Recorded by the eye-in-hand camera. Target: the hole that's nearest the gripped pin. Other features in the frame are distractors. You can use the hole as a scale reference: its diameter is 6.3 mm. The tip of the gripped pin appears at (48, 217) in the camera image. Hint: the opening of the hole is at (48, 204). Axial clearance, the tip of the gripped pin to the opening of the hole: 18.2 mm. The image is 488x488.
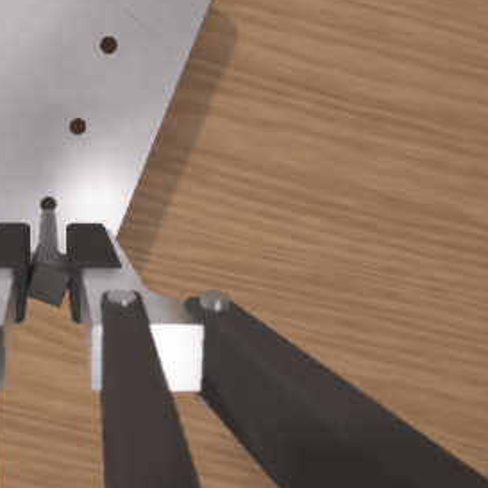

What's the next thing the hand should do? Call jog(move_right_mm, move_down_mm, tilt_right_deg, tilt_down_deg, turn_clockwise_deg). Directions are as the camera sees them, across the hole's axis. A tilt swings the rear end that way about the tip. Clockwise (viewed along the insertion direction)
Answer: jog(0.0, -0.1, 0, 0, 0)
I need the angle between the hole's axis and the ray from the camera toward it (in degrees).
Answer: 13°
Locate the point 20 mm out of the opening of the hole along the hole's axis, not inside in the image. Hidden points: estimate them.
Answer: (48, 218)
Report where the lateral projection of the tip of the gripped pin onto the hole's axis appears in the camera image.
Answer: (48, 216)
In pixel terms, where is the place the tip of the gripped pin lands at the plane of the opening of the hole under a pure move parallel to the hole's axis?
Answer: (48, 204)
